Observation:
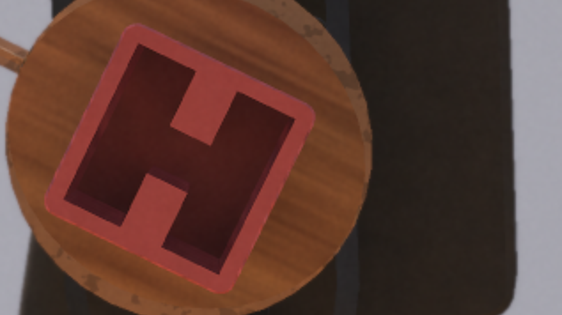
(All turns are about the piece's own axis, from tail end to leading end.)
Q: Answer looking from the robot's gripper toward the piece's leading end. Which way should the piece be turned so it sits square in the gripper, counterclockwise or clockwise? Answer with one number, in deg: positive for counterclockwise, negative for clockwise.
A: -28
